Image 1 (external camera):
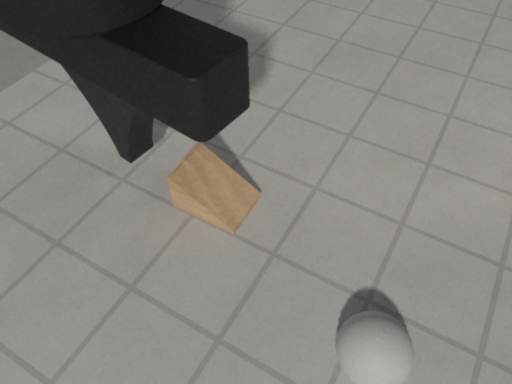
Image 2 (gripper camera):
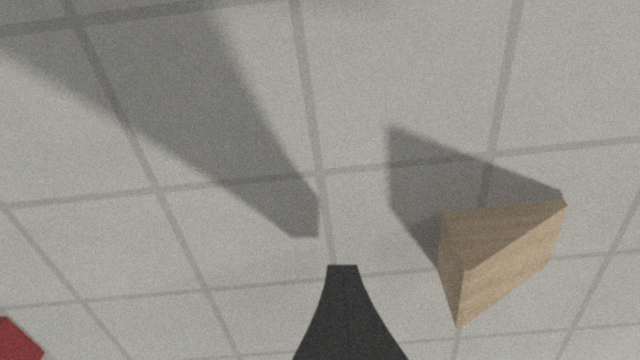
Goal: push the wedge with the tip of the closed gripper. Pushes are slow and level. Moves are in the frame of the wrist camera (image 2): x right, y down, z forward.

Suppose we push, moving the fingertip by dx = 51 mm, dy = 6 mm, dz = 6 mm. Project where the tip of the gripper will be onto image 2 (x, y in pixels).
(484, 291)

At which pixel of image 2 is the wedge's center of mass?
(489, 257)

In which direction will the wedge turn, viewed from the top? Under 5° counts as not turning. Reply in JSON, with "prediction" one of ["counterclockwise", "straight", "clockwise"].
{"prediction": "counterclockwise"}

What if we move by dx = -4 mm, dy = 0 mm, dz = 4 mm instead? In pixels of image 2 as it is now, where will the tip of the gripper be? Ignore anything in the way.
(329, 276)
